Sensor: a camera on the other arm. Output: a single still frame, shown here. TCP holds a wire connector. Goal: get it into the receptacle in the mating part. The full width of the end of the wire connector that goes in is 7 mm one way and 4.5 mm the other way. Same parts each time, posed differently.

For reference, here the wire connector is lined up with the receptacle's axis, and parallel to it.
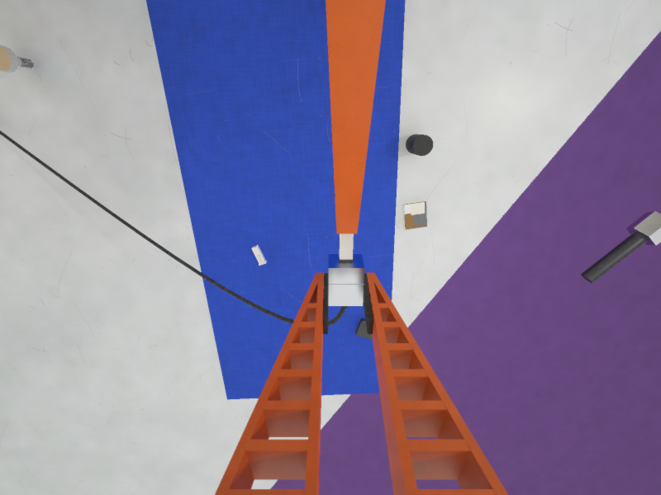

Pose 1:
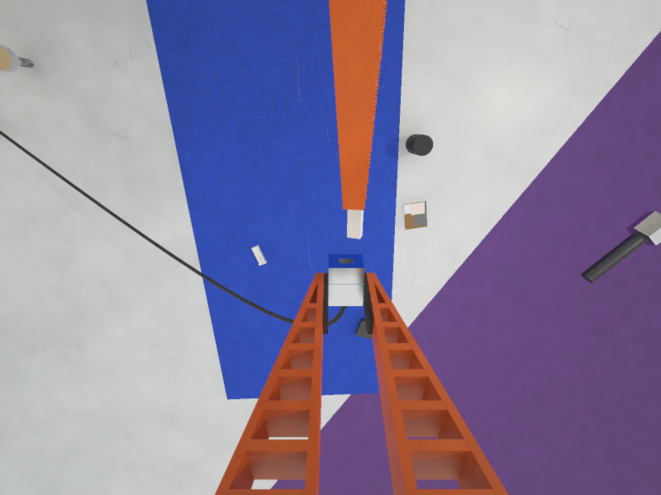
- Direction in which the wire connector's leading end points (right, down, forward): [0.00, 0.91, 0.41]

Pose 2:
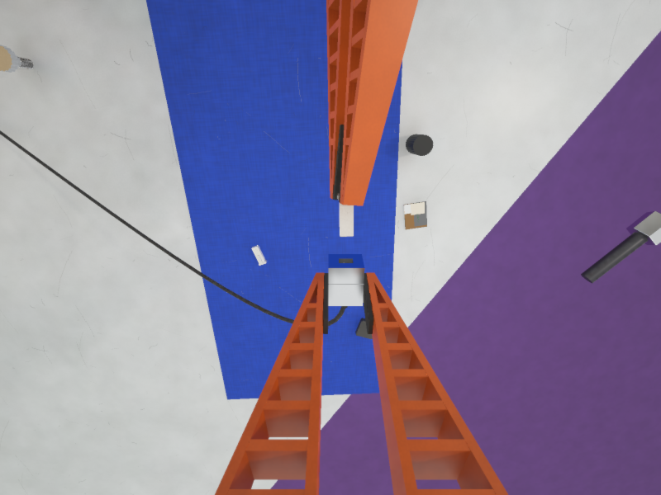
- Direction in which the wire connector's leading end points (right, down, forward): [0.02, 0.92, 0.38]

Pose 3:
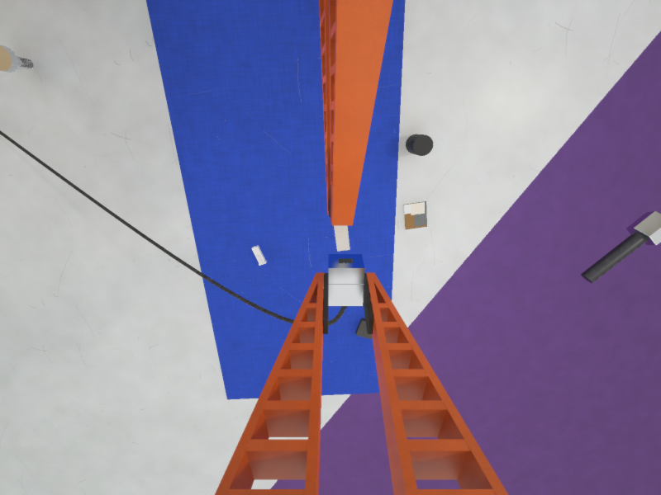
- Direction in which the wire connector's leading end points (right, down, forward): [0.12, 0.86, 0.50]

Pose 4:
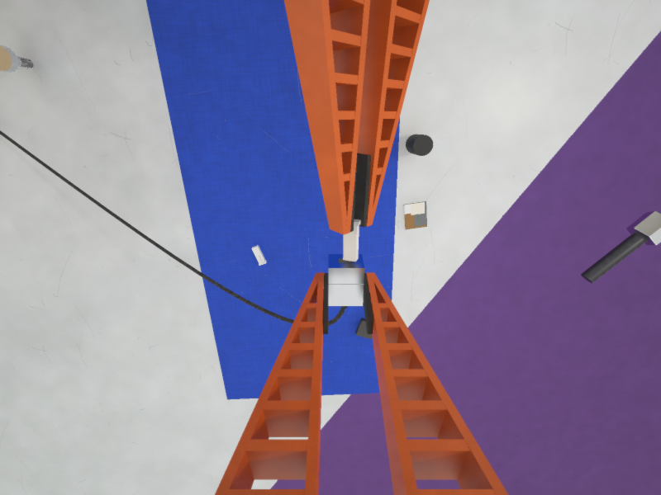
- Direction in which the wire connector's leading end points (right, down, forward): [0.00, 0.95, 0.32]

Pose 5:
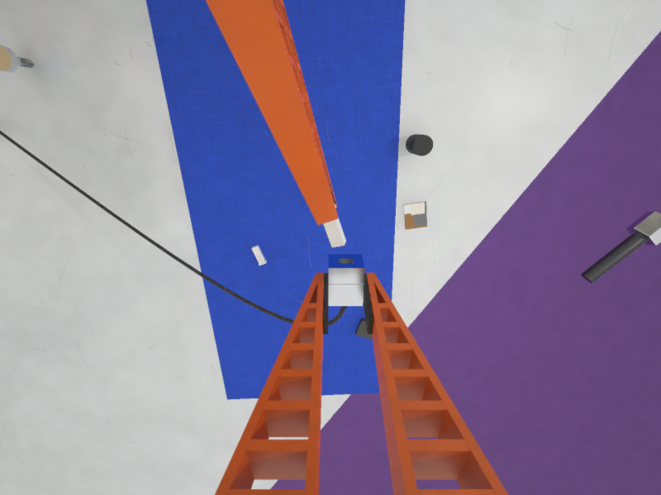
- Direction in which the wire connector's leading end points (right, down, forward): [0.31, 0.85, 0.42]

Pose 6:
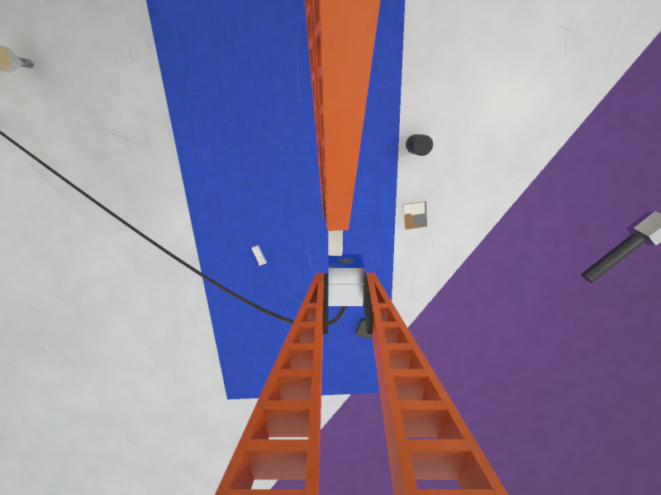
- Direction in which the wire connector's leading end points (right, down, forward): [0.00, 0.90, 0.43]

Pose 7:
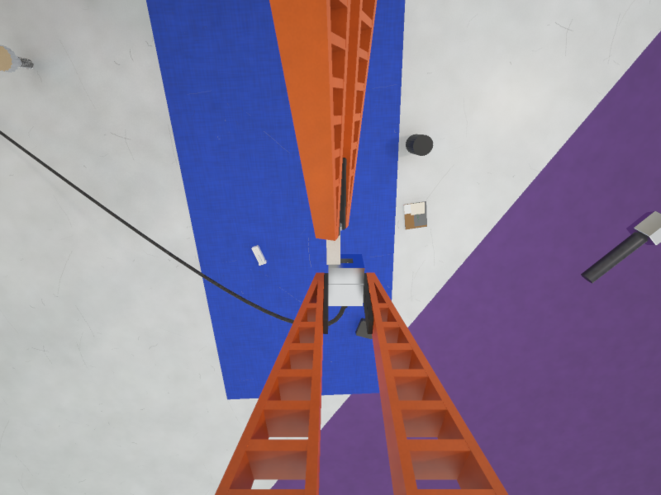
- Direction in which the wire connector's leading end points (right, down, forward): [0.01, 0.91, 0.42]
